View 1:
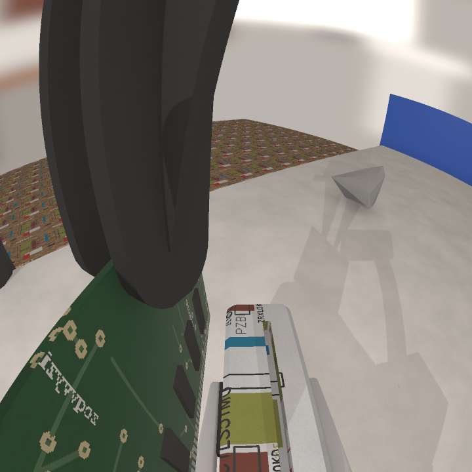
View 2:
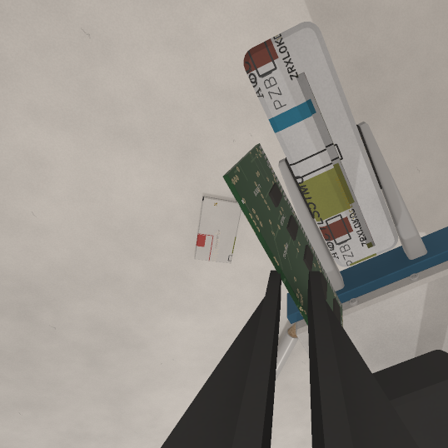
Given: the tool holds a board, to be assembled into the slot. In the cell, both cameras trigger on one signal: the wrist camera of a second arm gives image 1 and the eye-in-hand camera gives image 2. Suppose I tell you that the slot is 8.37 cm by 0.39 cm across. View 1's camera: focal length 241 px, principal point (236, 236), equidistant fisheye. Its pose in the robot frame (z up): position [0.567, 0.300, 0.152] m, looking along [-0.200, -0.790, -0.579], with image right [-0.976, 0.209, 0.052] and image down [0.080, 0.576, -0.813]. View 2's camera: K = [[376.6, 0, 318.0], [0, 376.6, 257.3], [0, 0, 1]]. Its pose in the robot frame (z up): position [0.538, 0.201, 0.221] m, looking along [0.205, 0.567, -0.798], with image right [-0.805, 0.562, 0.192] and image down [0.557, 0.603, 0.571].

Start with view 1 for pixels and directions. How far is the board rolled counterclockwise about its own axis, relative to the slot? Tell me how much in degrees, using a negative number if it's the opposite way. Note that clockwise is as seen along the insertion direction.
+1
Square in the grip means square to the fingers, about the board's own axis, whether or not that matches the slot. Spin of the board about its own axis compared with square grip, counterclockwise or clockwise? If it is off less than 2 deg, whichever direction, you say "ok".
Counterclockwise
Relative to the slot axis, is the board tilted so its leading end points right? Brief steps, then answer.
Leading end at (197, 409)
30 mm back along its center line: (166, 335)
If it were straight, that would be at (180, 336)
The difference has a component of 14.1 px left
At about 5.13 px/mm, that's 14.1 / 5.13 = 2.7 mm
Its rear end leans asin(2.7 / 30) = 5° that way, so its leading end points right
Final answer: Yes
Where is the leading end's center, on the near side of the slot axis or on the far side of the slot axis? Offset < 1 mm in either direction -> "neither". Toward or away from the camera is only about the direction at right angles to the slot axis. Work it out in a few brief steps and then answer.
View 1: leading end at (197, 409), slot at (277, 395)
View 2: leading end at (303, 232), slot at (339, 168)
Let g be the gap along the axis, d the offset away from view 1's camera, and s the offset to the right in view 1
s ≈ -24.0 mm
In view 1 it looks -9.6 mm out along the axis: 0.52 g + 0.83 d + 0.21 s = -9.6
In view 2 it looks 16.2 mm out along the axis: 0.21 g - 0.97 d + 0.14 s = 16.2
Solving: g = 17.4 mm, d = -16.4 mm
Final answer: Near side
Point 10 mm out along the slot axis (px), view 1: (280, 380)
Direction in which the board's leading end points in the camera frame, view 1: [0.09, 0.93, 0.37]
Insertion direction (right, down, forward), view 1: [0.00, 0.93, 0.37]
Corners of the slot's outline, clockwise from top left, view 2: (295, 76), (304, 71), (375, 245), (368, 248)
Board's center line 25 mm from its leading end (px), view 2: (298, 258)
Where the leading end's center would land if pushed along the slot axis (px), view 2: (302, 219)
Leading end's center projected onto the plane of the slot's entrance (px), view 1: (204, 432)
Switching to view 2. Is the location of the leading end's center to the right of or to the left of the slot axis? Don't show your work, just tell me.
Left
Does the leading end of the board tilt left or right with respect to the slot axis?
Right
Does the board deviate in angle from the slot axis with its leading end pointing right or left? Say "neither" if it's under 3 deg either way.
Right
